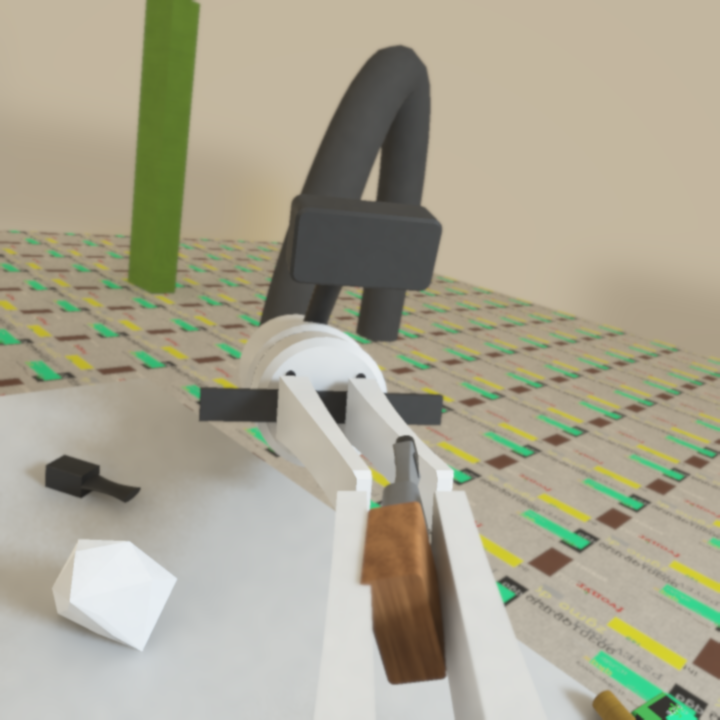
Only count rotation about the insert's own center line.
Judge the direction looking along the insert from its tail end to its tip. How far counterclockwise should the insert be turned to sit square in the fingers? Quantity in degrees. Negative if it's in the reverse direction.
-14
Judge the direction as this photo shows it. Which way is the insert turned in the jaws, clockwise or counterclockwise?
Counterclockwise
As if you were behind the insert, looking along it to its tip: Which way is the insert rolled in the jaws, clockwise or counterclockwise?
Counterclockwise
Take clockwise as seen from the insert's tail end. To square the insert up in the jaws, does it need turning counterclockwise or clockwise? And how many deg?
Clockwise, 14°
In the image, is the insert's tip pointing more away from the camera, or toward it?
Away
